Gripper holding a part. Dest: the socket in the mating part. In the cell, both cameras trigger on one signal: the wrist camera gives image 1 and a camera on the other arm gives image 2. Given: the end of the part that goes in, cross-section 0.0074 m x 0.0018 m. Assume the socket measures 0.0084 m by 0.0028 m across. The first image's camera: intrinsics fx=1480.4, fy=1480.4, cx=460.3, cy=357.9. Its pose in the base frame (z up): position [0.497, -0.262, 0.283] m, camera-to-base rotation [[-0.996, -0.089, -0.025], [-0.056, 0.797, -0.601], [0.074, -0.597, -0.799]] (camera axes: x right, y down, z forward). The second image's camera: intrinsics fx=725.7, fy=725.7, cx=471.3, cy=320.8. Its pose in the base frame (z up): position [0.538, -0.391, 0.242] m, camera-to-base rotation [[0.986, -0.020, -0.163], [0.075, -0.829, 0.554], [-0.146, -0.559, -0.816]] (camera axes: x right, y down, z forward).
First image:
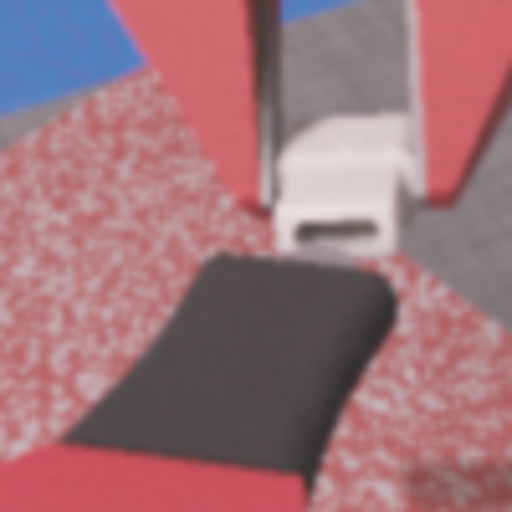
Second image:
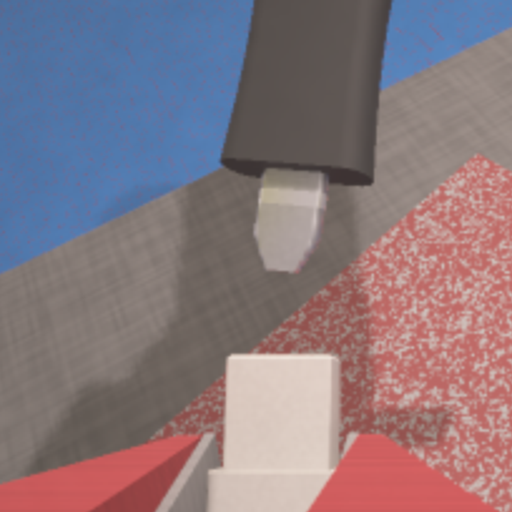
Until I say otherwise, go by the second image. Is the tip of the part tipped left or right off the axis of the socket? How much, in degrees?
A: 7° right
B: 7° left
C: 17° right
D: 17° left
B
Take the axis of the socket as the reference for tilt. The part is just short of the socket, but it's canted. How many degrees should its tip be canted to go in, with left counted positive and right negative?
-7°
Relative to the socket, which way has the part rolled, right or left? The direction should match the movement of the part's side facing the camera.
Left
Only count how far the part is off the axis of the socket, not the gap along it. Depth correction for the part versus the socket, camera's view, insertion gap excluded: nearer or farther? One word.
farther
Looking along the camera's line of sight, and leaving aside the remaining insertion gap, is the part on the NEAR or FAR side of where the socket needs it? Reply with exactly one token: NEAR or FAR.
NEAR
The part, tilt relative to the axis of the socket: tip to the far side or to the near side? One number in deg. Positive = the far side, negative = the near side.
2
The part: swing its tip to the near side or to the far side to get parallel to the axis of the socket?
Near side
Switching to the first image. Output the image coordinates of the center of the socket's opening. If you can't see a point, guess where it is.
(336, 233)
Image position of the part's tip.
(326, 250)
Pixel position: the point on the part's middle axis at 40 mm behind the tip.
(182, 480)
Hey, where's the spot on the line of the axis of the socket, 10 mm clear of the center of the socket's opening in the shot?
(326, 273)
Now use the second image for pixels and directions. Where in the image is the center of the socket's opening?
(285, 356)
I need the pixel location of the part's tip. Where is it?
(281, 271)
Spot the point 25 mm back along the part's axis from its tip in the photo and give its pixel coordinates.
(316, 45)
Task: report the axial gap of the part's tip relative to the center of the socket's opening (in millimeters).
8.8 mm
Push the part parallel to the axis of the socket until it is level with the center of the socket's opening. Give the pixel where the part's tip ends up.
(279, 355)
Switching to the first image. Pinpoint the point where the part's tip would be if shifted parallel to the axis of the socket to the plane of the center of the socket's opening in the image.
(336, 216)
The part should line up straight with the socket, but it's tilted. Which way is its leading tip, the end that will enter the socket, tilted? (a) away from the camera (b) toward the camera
b
